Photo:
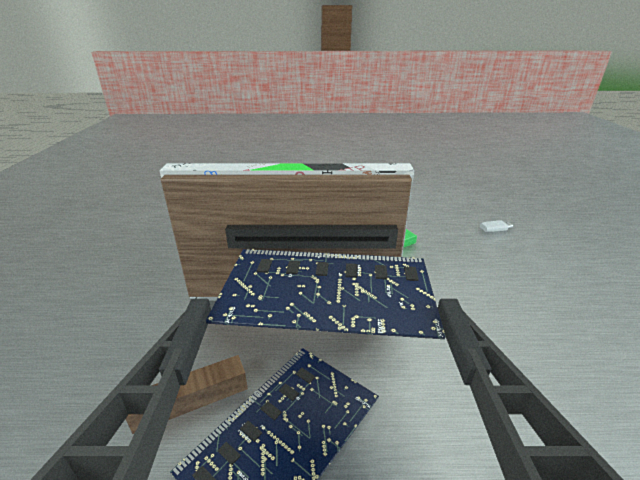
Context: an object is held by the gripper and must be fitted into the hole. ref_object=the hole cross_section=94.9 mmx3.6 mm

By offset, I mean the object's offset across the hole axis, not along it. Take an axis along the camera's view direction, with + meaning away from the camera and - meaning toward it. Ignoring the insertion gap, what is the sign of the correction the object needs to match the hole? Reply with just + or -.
+
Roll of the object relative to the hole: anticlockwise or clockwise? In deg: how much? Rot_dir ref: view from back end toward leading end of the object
0.0°
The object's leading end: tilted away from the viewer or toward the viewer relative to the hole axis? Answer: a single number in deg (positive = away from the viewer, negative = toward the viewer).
1.6
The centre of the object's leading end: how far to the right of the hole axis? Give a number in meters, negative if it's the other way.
0.011
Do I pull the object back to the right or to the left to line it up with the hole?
left
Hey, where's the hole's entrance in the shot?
[311, 239]
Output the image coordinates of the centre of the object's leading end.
[331, 254]
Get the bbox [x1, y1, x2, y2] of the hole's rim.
[235, 236, 388, 241]
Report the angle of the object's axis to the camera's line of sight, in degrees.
32.3
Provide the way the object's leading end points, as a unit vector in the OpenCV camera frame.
[0.09, -0.50, 0.86]
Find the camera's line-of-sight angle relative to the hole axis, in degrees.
31.4
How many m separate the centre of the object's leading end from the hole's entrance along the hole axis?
0.036 m
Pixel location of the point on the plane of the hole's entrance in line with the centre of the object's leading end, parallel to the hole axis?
[329, 221]
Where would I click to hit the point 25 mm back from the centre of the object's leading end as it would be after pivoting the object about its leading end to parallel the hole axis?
[333, 285]
